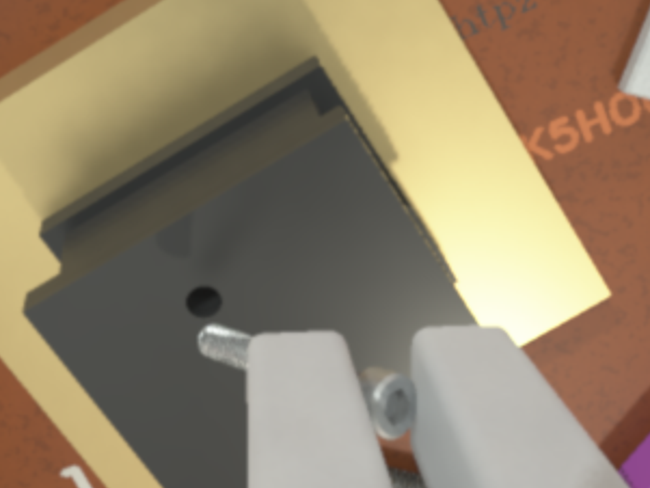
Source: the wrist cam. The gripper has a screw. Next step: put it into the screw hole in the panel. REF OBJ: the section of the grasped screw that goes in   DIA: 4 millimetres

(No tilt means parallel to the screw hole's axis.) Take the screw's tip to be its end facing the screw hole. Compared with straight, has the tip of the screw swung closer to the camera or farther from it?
farther
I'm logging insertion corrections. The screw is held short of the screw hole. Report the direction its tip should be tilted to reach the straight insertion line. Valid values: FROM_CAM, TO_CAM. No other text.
TO_CAM
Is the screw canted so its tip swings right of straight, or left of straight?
Left
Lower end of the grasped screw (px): (211, 339)
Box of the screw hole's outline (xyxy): [185, 285, 222, 317]
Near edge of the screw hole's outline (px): (202, 285)
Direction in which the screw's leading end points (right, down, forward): [-0.54, 0.07, 0.84]
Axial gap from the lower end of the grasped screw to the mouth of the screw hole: 9 mm
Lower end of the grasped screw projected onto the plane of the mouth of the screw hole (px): (207, 301)
